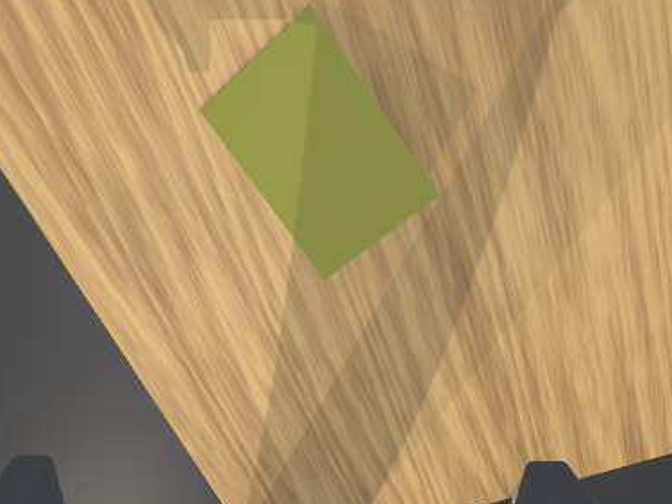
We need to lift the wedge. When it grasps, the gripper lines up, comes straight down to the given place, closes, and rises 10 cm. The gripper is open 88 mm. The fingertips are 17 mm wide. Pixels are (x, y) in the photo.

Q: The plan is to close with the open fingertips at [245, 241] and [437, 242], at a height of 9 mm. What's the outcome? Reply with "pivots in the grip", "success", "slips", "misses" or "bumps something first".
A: slips
